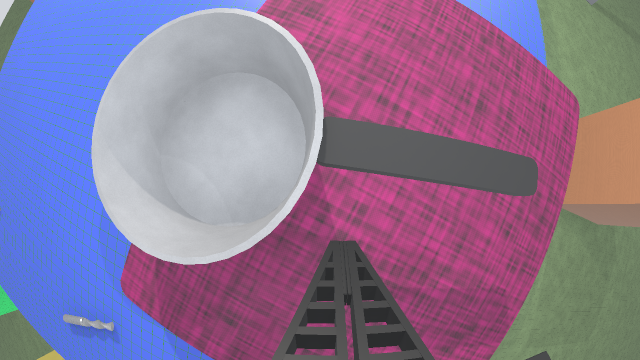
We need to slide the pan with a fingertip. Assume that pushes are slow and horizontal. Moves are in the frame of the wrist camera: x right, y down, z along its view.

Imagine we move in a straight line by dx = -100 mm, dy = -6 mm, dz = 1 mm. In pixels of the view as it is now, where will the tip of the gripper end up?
(155, 226)

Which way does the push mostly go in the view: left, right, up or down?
left

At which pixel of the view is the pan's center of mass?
(224, 140)

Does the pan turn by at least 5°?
Yes.

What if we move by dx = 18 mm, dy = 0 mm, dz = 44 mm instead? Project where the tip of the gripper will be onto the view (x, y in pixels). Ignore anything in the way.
(365, 229)

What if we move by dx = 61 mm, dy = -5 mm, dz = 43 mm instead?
(427, 219)

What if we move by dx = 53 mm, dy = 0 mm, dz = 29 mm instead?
(423, 231)

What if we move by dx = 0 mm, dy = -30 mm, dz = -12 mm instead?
(345, 182)

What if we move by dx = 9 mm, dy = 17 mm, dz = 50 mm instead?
(349, 251)

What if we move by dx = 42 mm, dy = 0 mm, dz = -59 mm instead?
(495, 284)

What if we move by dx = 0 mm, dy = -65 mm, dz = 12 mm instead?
(340, 114)

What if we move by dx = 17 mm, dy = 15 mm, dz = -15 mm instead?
(382, 287)
